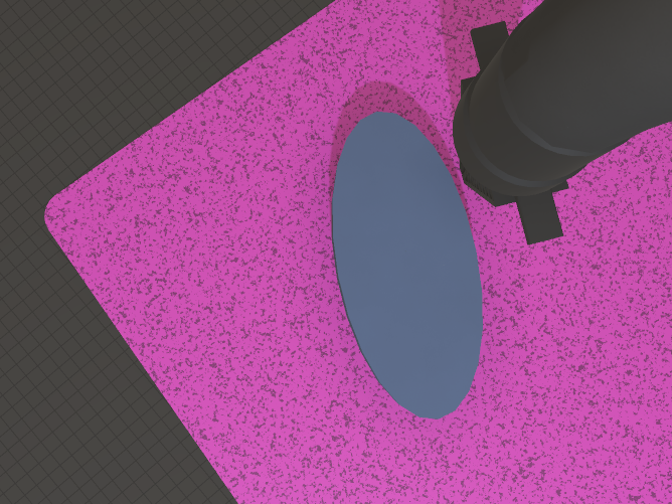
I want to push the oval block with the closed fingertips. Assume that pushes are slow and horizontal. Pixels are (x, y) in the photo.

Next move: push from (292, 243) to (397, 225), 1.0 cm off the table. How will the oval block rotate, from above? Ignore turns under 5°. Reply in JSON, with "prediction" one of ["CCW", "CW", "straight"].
{"prediction": "CW"}
